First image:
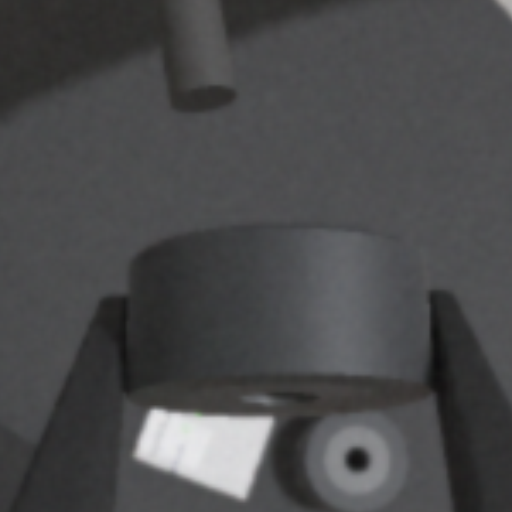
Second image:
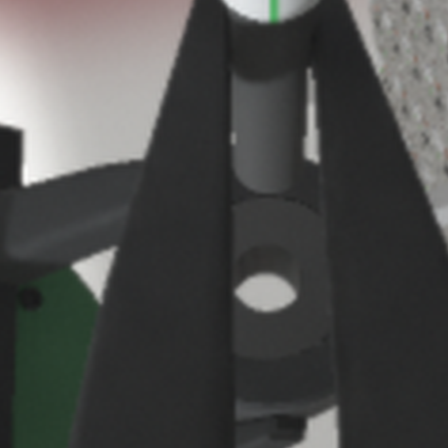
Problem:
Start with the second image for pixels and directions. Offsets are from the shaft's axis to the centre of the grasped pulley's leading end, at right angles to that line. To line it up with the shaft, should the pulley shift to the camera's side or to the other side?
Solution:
the other side
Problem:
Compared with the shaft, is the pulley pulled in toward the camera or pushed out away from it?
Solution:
Pulled in
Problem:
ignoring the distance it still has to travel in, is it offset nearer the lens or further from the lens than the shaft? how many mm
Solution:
nearer the lens, 5.1 mm
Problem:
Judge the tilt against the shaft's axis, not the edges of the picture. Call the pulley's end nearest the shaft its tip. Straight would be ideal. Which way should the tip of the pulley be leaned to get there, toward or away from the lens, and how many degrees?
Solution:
Away from the lens, 10°
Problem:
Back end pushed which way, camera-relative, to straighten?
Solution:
Toward the camera.
